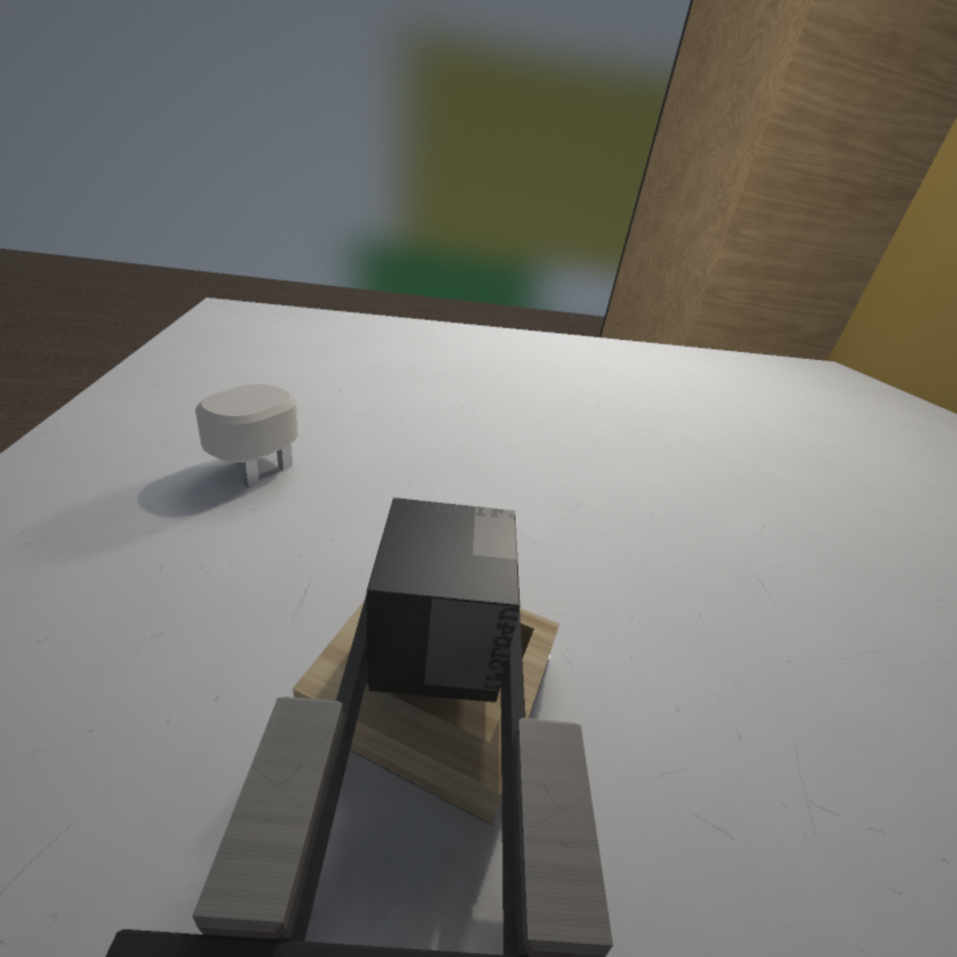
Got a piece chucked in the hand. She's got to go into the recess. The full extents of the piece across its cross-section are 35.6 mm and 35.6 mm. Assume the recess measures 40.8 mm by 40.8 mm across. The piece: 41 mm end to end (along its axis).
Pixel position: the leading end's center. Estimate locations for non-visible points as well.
[439, 643]
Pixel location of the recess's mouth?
[452, 652]
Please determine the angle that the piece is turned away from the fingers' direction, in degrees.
90
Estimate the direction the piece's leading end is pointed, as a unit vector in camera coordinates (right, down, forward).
[-0.12, 0.81, 0.57]
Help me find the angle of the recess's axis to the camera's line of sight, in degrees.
35
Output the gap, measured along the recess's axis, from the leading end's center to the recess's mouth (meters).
0.0016
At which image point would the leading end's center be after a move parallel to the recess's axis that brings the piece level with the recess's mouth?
[438, 646]
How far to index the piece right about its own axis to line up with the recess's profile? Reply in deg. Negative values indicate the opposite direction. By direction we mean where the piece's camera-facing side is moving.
-21
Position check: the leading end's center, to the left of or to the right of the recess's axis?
Left
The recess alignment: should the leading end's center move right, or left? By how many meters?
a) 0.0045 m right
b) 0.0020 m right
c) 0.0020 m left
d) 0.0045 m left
a
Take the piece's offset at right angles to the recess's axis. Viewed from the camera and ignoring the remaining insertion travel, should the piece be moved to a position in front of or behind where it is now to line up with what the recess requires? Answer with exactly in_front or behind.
in_front
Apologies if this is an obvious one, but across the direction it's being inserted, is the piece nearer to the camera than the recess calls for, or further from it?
further
